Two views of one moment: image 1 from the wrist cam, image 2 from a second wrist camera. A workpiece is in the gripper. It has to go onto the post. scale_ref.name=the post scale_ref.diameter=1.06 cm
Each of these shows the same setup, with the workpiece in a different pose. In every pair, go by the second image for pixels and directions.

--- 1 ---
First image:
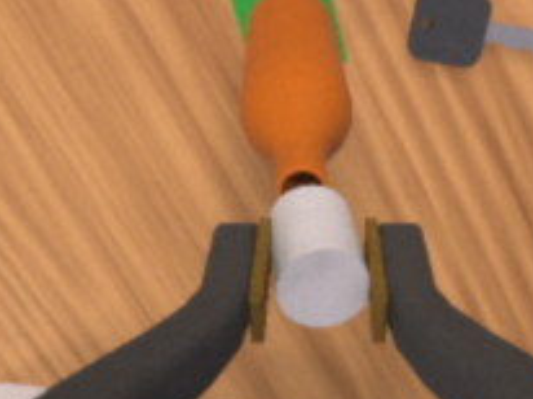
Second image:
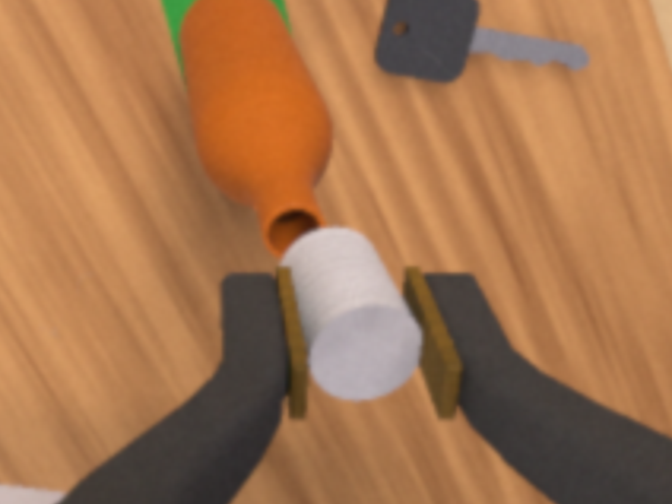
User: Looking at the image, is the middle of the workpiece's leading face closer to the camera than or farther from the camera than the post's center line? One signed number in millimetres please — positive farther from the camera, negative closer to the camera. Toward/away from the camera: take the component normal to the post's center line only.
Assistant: -7

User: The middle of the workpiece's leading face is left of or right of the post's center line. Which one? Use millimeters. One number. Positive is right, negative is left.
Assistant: 3

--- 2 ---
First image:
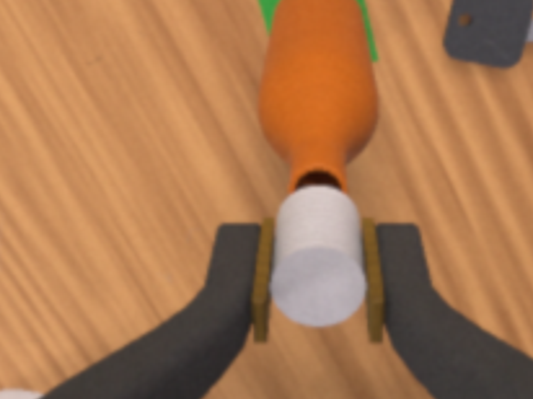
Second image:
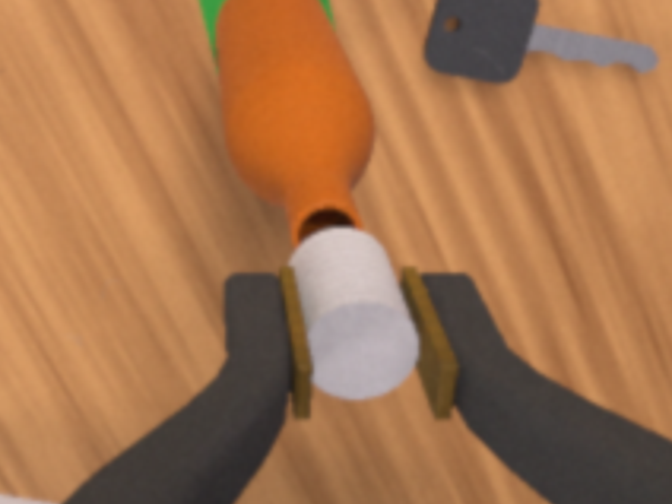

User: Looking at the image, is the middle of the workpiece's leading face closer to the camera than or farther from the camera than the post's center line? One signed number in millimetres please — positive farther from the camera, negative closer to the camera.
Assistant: 0

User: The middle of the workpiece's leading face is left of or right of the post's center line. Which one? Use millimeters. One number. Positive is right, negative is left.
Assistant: 0
